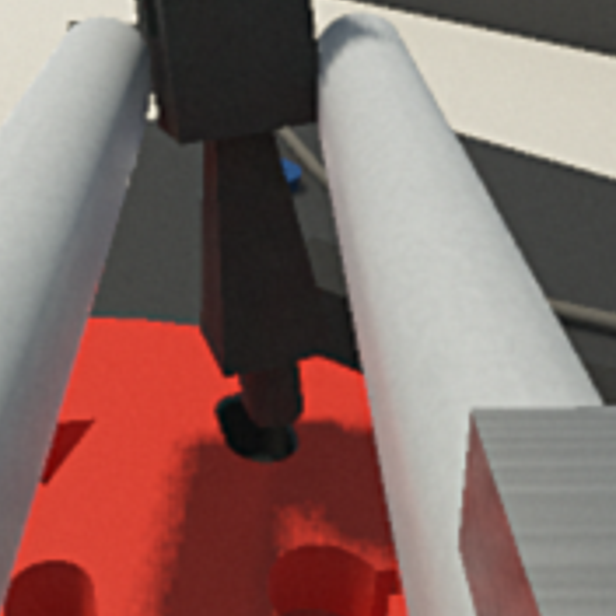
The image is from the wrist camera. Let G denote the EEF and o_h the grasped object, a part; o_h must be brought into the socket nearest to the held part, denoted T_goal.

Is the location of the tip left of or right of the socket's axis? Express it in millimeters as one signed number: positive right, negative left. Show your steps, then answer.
Tip at [272, 404], socket at [255, 425]
Gap along the axis ≈ 5.4 mm
Pushed straight in, it lands at [267, 445]
Its miss has a component of 14.3 px right
Scale that way ≈ 8.17 px/mm
Offset = 14.3 / 8.17 = 1.8 mm
Answer: 1.8
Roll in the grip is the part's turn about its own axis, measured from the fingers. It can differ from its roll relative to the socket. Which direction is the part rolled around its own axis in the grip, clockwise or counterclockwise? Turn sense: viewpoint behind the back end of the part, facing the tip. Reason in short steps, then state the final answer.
Across its tip, its midline runs from [247, 411] to [296, 398]
Square in the fingers, that would run from [246, 407] to [298, 401]
So it's rolled about 14° counterclockwise
Answer: counterclockwise
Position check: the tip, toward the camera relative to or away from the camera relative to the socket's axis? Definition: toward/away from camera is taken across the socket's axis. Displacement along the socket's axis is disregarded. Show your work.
Tip at [272, 404], socket at [255, 425]
Gap along the axis ≈ 5.4 mm
Pushed straight in, it lands at [267, 445]
Its miss has a component of 18.8 px toward the camera
Scale that way ≈ 5.05 px/mm
Offset = 18.8 / 5.05 = 3.7 mm
Answer: toward
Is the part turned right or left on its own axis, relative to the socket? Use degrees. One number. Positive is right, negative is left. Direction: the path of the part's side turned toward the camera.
-1
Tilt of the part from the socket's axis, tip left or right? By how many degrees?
right, 13 degrees
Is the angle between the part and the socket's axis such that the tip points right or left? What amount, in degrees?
right, 13 degrees
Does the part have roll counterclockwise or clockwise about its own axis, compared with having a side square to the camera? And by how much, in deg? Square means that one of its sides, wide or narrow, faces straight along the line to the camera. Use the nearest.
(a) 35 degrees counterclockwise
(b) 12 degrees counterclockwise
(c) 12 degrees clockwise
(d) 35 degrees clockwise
b
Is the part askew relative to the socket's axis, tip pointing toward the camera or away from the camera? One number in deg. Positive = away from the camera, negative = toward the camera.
-6
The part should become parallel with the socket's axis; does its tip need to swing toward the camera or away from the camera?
away
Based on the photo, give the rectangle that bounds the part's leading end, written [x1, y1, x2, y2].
[242, 384, 303, 427]
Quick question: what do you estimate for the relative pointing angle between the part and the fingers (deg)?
106 degrees
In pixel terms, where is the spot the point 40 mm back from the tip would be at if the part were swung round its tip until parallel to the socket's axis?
[308, 77]
